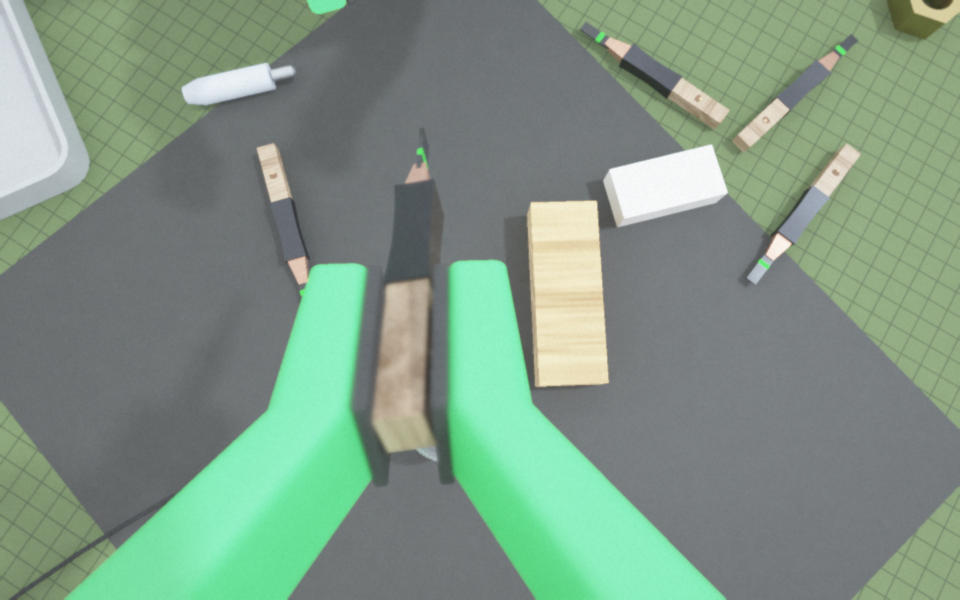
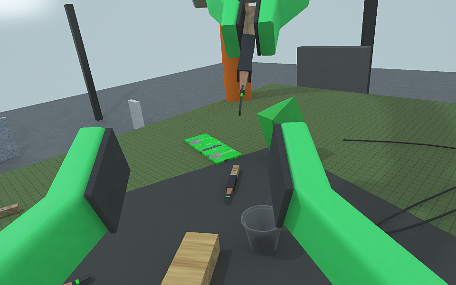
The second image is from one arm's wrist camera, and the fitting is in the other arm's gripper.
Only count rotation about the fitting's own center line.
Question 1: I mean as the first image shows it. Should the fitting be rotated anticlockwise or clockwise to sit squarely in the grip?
Clockwise

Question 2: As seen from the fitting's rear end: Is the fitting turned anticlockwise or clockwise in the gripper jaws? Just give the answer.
Anticlockwise

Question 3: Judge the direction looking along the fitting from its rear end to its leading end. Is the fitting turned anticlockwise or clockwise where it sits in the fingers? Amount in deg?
Anticlockwise, 10°
